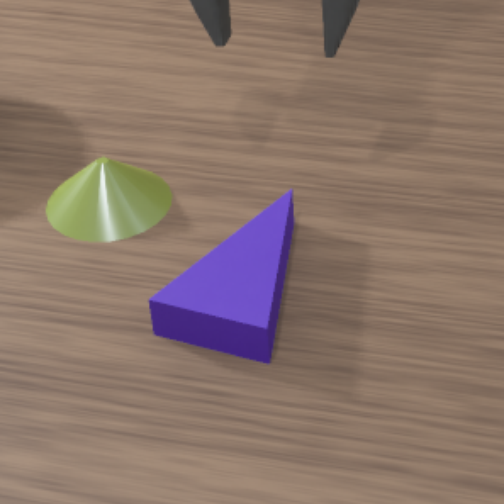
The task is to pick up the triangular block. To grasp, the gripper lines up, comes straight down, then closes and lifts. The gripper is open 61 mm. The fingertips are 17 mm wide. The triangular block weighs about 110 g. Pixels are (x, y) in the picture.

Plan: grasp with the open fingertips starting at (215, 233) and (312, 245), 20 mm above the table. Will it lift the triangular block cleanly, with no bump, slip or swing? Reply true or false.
true
